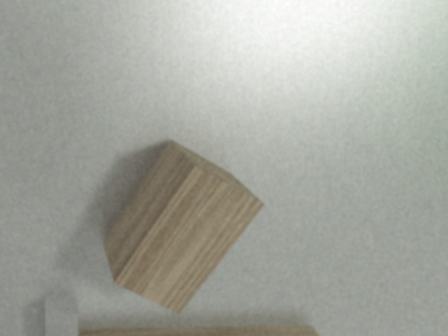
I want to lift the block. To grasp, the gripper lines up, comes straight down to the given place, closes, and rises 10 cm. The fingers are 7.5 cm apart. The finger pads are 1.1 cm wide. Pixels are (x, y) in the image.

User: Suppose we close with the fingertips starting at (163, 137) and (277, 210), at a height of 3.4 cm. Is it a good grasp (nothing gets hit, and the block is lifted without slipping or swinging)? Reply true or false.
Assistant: true
